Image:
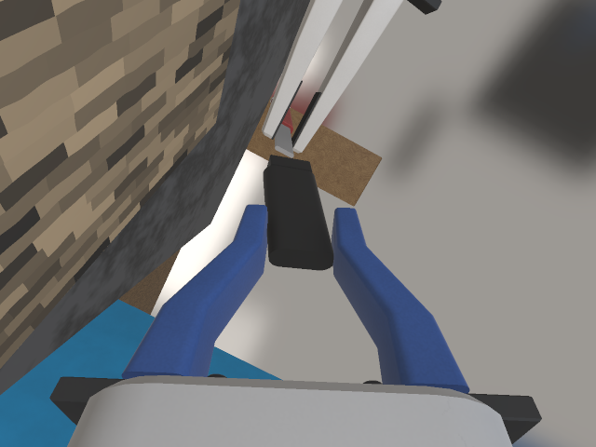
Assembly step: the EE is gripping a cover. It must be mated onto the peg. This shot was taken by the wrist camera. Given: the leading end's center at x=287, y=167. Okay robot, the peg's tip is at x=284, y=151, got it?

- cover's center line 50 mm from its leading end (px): x=298, y=233
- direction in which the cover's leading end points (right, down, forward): [-0.11, -0.68, 0.72]
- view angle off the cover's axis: 34 degrees
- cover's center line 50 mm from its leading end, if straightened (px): x=292, y=217
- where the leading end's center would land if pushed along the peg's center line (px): x=286, y=149
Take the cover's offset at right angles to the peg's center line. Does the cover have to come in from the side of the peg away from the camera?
No
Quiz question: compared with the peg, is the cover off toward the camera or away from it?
Toward it
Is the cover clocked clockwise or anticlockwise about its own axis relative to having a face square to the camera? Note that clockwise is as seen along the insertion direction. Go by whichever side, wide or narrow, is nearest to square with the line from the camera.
clockwise
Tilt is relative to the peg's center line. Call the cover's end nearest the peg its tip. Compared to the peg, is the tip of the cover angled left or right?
Left.
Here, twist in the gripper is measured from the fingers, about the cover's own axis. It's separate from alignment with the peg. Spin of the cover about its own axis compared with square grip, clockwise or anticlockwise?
clockwise
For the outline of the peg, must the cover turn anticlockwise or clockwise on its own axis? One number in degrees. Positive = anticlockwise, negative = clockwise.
-16
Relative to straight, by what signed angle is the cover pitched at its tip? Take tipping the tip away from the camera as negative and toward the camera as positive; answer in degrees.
+10°
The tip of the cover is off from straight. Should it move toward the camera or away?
away
